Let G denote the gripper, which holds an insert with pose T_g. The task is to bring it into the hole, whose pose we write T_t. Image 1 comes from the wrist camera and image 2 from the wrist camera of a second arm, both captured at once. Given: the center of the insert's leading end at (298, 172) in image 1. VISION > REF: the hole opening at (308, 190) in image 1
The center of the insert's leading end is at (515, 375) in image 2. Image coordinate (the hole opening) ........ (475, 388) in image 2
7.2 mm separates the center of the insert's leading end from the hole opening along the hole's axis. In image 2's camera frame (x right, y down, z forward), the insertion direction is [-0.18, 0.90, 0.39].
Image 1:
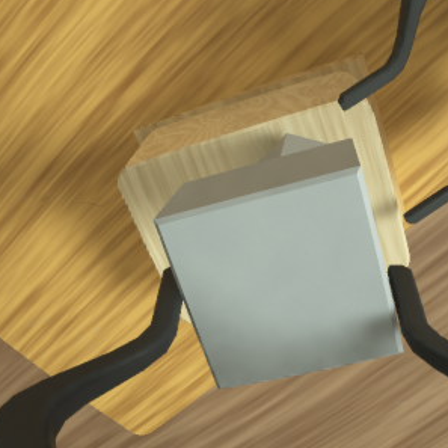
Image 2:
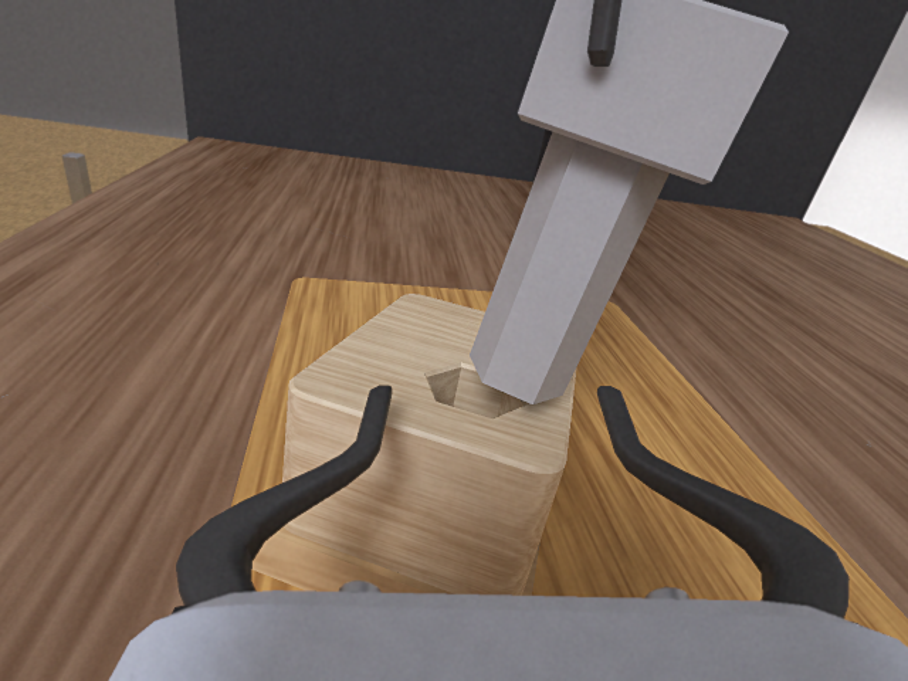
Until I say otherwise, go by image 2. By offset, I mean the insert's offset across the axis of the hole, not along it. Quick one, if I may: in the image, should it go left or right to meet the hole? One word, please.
left
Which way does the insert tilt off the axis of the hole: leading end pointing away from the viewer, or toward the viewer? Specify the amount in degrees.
away, 0.6 degrees
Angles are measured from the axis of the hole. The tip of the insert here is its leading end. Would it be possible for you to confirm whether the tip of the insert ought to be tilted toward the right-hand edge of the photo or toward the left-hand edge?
It ought to be tilted toward the right-hand edge.
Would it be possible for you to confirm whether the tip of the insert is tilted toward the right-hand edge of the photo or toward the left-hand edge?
It is tilted toward the left-hand edge.
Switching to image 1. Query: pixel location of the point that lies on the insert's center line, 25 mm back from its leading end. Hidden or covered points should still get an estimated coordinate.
(295, 194)
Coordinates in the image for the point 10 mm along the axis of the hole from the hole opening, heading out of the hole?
(308, 201)
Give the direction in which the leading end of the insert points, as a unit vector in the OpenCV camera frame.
[0.12, -0.32, 0.94]
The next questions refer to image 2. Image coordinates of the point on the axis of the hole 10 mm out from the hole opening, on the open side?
(482, 356)
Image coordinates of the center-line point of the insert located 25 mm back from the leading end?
(549, 294)
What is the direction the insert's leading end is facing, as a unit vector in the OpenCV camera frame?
[-0.30, 0.86, 0.41]
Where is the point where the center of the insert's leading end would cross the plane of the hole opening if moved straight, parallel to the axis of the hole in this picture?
(509, 397)
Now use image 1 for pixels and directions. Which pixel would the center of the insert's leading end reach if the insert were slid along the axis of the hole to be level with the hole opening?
(298, 165)
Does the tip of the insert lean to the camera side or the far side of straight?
It leans to the far side, by 7.1°.
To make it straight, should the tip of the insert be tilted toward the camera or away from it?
The tip should be tilted 7.1° toward the camera.
